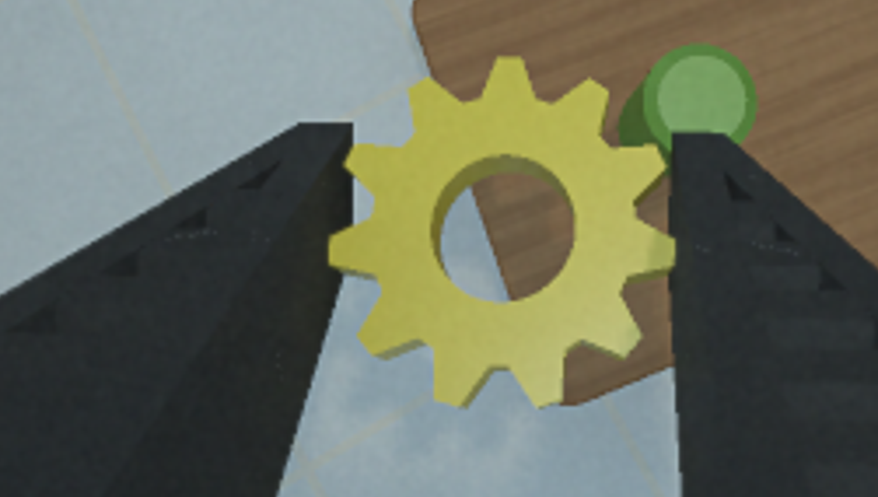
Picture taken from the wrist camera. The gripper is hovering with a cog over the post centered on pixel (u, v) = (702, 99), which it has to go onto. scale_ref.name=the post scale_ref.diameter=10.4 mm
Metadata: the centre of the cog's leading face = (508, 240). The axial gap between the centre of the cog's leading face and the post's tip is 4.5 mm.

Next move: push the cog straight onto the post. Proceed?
No. Swing the cog's rear end 3° right and 6° down in the image, pivoting on its leading end. Shift the cog 16.9 mm right and 12.3 mm up in the image. Then push it straight on.
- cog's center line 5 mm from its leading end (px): (505, 233)
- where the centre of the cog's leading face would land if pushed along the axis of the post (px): (508, 241)
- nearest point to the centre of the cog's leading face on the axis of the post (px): (709, 93)
